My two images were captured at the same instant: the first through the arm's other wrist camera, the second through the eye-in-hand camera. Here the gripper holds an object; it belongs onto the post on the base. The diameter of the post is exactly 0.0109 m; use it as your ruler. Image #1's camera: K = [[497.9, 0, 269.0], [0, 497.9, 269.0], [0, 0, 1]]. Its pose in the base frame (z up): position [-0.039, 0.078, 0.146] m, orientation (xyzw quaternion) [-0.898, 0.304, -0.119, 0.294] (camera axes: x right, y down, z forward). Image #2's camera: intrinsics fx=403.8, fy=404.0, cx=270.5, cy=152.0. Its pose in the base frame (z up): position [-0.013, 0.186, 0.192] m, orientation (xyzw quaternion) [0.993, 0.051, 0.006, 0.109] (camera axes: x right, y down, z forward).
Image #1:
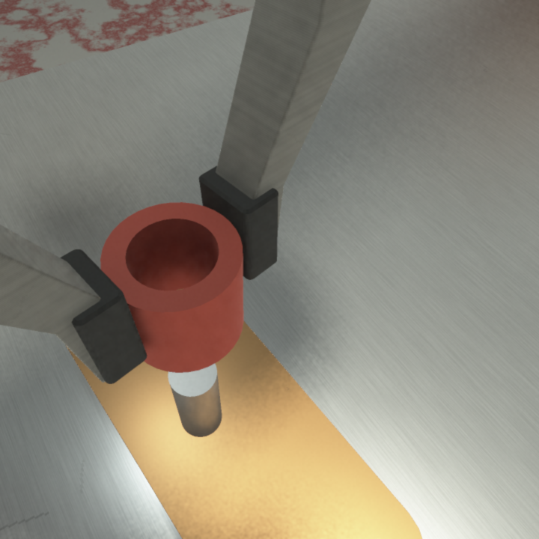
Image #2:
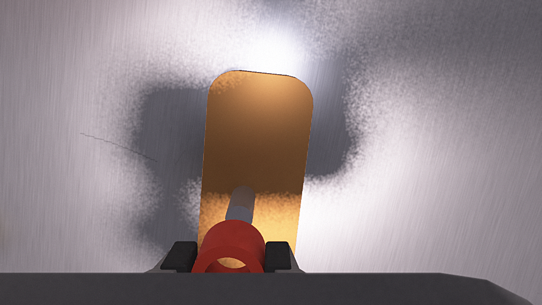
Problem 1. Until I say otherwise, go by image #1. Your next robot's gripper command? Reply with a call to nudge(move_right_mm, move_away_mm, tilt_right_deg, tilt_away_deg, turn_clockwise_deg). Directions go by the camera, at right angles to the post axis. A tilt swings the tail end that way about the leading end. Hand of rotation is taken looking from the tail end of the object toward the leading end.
nudge(-0.7, 0.8, 0, 0, 0)
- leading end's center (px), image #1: x=185, y=319
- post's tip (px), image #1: x=192, y=373
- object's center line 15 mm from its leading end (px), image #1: x=176, y=271
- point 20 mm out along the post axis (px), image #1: x=183, y=328
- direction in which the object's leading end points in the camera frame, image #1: [-0.04, 0.60, 0.80]
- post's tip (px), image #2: x=238, y=218
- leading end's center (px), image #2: x=233, y=249
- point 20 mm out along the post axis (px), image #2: x=234, y=240
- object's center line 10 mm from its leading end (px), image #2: x=231, y=263
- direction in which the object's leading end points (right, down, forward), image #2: [0.00, -0.22, 0.98]
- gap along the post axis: 0.024 m
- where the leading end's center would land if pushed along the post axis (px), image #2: x=239, y=221
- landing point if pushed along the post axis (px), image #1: x=196, y=376
